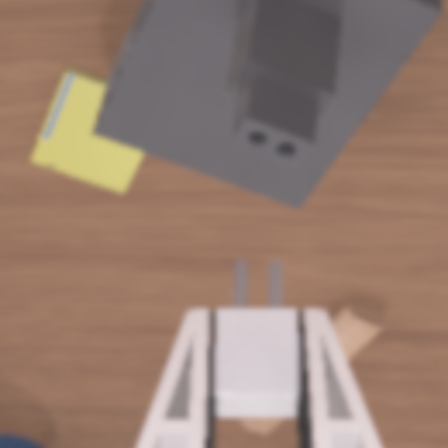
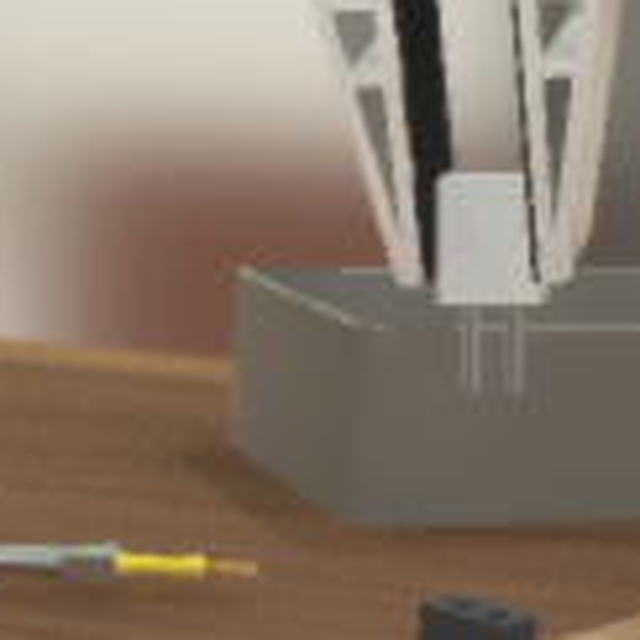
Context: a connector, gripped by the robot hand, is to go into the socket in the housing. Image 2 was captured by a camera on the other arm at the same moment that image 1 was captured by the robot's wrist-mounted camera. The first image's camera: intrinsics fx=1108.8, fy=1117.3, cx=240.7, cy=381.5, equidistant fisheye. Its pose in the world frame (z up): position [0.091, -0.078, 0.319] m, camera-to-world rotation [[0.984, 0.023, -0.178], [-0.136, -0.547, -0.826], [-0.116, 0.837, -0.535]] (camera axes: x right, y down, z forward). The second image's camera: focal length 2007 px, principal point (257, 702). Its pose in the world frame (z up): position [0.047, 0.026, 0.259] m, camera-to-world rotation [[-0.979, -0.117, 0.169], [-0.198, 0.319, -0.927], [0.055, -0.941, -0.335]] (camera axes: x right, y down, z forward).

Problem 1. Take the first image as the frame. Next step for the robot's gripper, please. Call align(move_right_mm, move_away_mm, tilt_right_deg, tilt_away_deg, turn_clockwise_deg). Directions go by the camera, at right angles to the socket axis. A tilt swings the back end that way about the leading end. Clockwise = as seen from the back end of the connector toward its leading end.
align(-0.4, 1.4, -6, 0, 23)
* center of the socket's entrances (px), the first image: (272, 144)
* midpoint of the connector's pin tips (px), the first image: (258, 264)
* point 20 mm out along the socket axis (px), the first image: (259, 237)
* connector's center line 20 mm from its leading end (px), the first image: (256, 379)
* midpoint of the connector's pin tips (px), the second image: (493, 392)
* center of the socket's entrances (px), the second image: (479, 609)
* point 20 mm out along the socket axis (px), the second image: (495, 445)
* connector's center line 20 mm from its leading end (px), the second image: (493, 213)
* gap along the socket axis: 26 mm
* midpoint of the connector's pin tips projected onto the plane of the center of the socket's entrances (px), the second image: (472, 611)
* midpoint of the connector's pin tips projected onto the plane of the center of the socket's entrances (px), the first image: (275, 138)

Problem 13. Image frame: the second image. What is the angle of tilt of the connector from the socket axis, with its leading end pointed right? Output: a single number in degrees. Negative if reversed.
5
